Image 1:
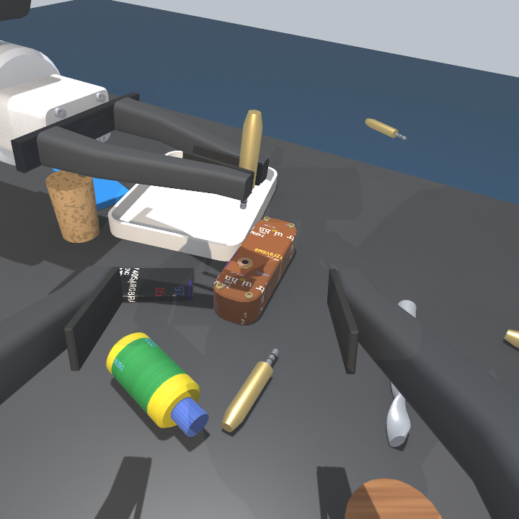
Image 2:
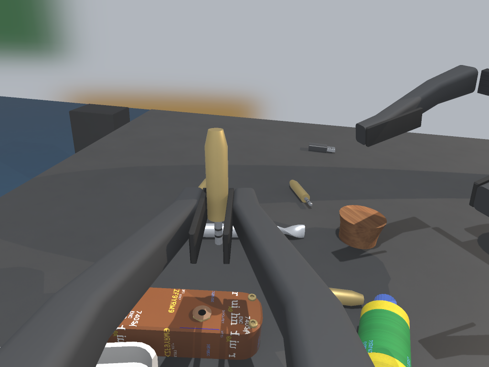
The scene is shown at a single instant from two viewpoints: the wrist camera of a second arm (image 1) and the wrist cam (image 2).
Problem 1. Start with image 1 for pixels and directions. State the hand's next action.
Tilt the grasped audio plug's top 4° left and 2° closer to the camera, pivoting on its tip. Move the grasped audio plug 3 mm right and 7 mm farther from the camera. Then push it straight in.
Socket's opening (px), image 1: (245, 262)
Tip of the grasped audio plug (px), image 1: (243, 208)
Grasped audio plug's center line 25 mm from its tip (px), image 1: (248, 166)
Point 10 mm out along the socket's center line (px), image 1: (245, 249)
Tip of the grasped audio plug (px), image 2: (218, 243)
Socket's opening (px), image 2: (202, 312)
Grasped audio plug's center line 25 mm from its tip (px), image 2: (217, 194)
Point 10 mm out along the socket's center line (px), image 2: (202, 297)
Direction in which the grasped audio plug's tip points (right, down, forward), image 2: [0.00, 0.93, 0.37]
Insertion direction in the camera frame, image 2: [-0.07, 0.91, 0.41]
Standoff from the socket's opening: 43 mm
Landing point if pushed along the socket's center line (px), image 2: (215, 313)
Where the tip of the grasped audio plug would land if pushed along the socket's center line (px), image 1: (240, 268)
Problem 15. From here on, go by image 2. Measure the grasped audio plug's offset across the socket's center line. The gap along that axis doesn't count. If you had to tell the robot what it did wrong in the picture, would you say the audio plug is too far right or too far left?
I'd say it's too far right.
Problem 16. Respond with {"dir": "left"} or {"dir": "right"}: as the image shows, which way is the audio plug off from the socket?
{"dir": "right"}
